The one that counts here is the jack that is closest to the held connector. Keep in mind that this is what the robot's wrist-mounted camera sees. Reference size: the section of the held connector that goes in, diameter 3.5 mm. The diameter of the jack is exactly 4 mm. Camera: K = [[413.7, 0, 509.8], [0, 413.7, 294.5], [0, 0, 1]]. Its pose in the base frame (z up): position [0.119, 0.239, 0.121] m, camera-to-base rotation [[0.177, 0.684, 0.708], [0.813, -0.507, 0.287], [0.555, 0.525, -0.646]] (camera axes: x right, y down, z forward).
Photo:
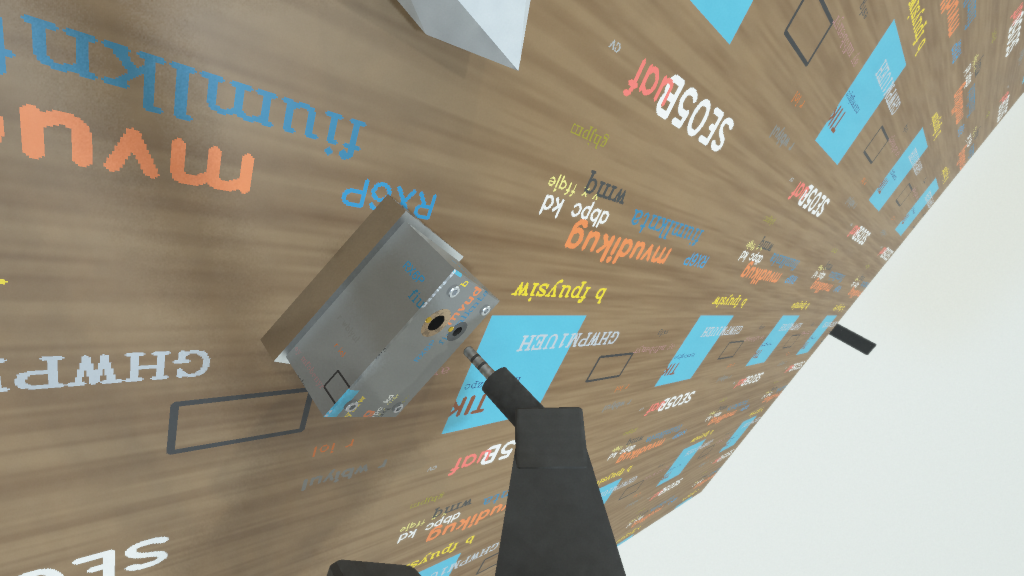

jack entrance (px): (457, 331)
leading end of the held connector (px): (466, 349)
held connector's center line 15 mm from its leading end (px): (496, 381)
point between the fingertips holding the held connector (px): (546, 423)
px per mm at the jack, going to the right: 3.0
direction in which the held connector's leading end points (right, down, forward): [-0.66, -0.61, 0.44]
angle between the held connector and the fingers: 41°
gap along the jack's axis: 7.9 mm
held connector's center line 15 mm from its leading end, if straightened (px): (496, 381)
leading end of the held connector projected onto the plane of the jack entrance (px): (451, 333)
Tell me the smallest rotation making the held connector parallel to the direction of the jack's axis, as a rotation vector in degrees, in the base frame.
[0, 1, 0]
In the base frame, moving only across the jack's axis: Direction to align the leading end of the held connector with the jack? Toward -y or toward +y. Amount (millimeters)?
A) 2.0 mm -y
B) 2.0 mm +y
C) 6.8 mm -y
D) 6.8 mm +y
B
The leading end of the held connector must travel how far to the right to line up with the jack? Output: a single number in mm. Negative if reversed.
+1.7
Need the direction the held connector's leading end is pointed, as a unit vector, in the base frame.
[-0.22, -0.10, -0.97]
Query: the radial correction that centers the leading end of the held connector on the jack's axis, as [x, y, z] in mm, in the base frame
[1.3, 2.0, -0.5]
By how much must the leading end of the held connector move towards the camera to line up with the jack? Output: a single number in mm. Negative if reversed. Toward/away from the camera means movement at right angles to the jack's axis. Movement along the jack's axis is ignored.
-1.7
